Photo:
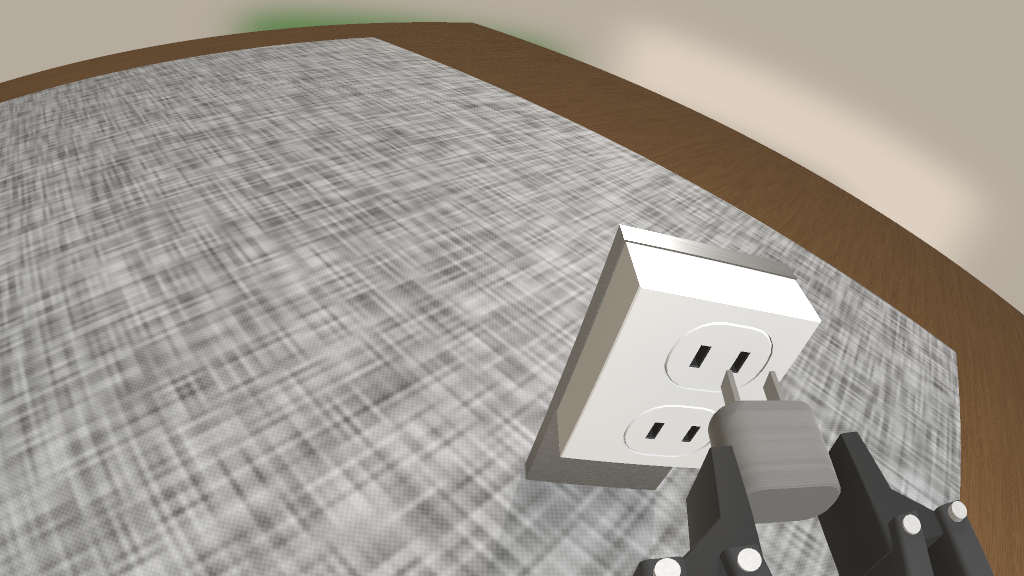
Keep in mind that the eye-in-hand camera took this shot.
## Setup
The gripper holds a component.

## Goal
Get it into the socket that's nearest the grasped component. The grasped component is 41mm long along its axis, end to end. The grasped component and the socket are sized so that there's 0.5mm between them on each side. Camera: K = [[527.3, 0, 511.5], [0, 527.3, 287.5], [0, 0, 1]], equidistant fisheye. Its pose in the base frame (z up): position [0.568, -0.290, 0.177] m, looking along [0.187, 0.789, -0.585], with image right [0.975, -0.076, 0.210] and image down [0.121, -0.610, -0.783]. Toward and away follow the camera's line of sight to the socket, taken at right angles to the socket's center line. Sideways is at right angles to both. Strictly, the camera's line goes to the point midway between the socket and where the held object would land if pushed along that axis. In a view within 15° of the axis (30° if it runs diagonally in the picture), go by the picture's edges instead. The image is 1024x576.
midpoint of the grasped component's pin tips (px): (747, 378)
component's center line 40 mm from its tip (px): (783, 503)
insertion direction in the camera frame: [0.01, -0.60, 0.80]
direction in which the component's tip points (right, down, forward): [0.10, -0.57, 0.81]
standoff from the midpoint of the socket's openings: 5.6 mm
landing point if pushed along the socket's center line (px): (741, 363)
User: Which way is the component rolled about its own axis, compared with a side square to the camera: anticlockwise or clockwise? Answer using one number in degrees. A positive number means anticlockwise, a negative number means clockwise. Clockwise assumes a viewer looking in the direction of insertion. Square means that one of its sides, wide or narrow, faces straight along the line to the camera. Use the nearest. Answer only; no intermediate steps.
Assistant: -29
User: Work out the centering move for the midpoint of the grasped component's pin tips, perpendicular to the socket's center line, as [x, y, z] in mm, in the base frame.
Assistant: [-7.2, 0.6, 0.2]
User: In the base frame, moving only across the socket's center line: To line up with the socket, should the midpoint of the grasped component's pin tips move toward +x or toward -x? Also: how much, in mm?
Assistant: -x, 7.2 mm
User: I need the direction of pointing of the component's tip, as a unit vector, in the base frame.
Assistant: [0.18, 0.98, -0.01]
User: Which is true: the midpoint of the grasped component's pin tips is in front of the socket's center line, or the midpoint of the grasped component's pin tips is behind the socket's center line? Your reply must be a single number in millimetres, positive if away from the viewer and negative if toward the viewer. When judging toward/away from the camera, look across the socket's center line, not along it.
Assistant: 5.1
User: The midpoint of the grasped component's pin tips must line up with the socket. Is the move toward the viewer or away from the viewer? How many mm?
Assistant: toward, 5.1 mm
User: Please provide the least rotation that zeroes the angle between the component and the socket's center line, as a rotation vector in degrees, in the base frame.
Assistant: [0, 0, 5]
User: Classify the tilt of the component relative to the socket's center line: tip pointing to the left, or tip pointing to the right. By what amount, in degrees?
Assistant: right, 4 degrees
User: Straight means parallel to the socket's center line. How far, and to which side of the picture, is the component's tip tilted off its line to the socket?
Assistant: 4° to the right
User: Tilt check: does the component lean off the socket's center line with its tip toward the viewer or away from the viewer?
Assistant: away
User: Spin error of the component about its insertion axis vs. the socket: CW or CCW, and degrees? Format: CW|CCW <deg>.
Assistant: CCW 12
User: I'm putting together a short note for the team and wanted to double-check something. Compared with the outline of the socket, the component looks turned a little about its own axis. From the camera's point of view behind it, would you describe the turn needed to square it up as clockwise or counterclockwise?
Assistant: Clockwise
